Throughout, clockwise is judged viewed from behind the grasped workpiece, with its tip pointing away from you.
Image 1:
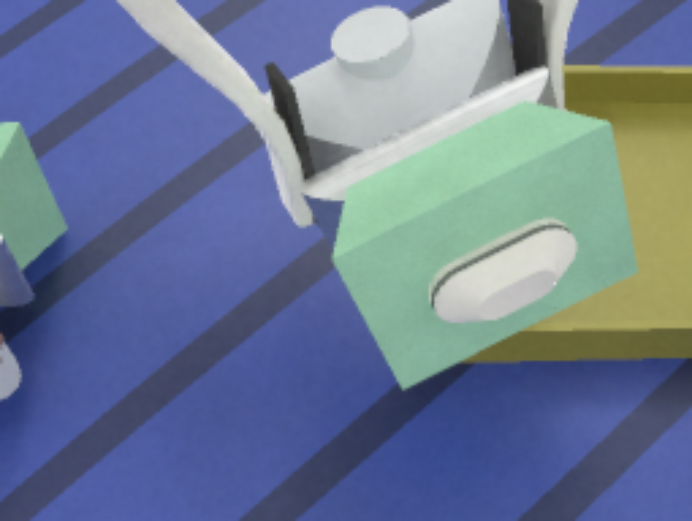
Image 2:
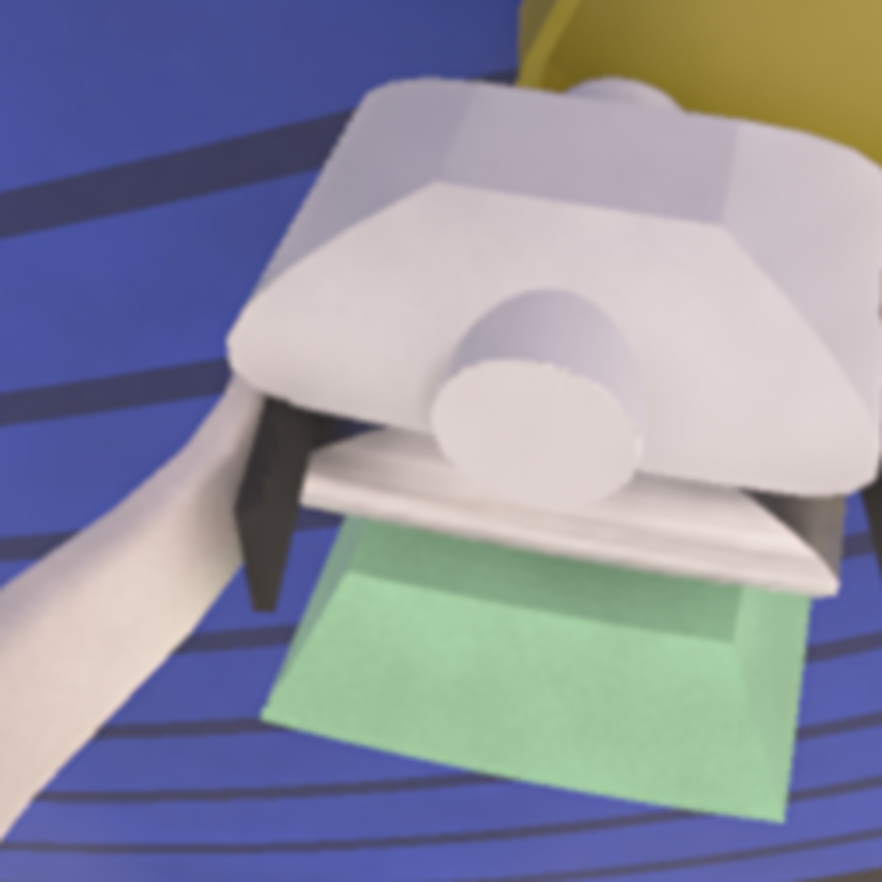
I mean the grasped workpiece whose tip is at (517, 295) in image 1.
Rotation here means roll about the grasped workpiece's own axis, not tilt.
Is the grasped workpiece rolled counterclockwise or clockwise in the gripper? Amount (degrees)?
12° clockwise
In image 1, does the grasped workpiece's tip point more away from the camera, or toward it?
Toward
